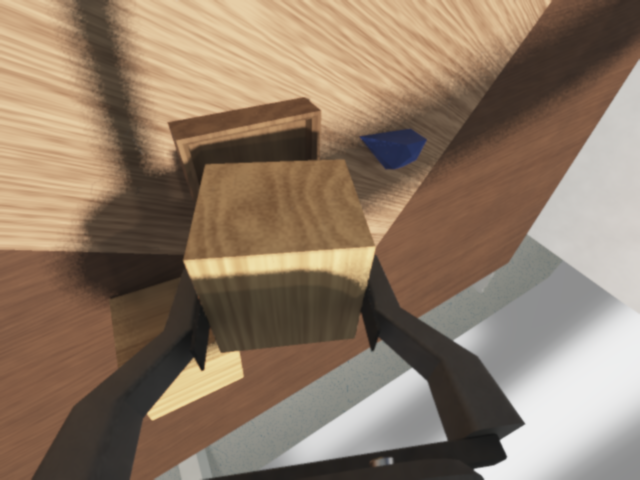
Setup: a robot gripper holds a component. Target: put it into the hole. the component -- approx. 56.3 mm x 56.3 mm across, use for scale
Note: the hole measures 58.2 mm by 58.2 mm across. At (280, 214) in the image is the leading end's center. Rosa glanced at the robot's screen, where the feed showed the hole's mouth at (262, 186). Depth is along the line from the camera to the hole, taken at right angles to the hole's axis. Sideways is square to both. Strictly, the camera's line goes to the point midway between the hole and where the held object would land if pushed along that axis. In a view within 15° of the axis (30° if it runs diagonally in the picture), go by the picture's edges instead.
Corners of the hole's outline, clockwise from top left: (188, 147), (314, 120), (312, 212), (217, 245)
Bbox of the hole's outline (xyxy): [188, 120, 314, 245]
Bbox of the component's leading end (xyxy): [205, 158, 344, 258]
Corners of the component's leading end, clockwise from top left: (205, 163), (344, 158), (335, 250), (229, 258)
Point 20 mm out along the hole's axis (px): (279, 209)
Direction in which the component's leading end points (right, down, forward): [-0.14, -0.70, 0.70]
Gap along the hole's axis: 21.5 mm
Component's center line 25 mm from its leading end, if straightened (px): (304, 248)
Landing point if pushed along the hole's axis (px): (263, 189)
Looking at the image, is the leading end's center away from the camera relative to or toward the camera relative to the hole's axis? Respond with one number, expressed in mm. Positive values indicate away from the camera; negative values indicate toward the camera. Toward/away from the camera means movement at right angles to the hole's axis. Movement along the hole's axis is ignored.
+1.7
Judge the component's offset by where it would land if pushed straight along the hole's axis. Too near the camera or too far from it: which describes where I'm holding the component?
Too far from it.
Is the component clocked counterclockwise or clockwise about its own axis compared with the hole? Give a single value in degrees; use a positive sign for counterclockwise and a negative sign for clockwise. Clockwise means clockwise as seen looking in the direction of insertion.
-1
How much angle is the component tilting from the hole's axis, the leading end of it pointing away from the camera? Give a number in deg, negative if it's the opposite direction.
+10
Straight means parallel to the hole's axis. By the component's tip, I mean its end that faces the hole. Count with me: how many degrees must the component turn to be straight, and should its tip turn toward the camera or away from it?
10 degrees, toward the camera.
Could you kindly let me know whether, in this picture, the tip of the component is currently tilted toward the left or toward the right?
The tip is tilted toward the right.
